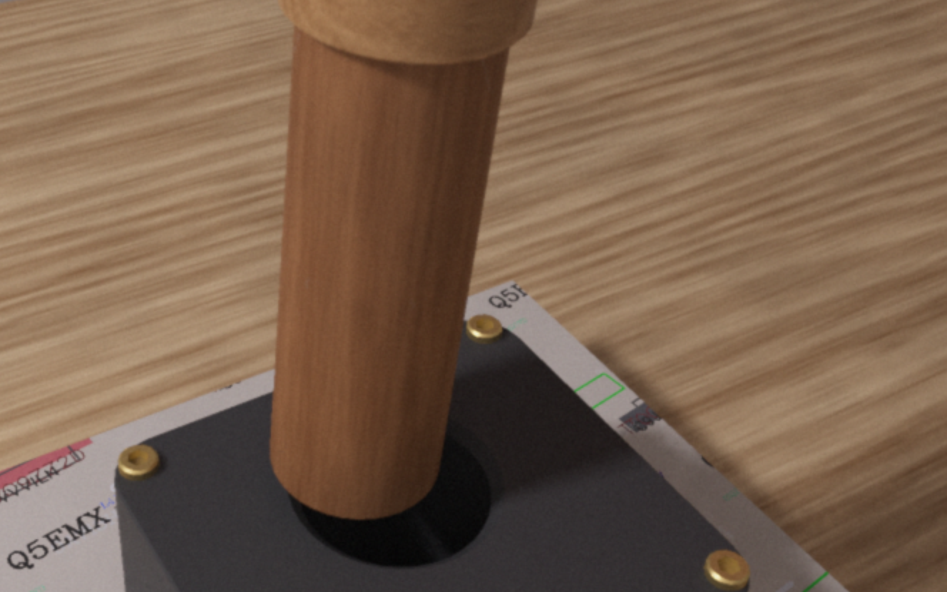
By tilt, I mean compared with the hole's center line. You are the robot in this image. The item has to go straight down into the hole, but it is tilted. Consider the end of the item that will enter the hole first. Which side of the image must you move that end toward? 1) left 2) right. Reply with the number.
2

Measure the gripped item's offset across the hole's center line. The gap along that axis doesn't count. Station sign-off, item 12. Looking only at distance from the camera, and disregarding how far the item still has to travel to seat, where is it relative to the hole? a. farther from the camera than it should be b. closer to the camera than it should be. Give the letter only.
a

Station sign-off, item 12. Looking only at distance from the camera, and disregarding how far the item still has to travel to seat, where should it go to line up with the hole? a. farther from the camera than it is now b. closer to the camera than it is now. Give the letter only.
b

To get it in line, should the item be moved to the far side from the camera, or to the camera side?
To the camera side, 1.0 mm.

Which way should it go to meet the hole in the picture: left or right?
Right
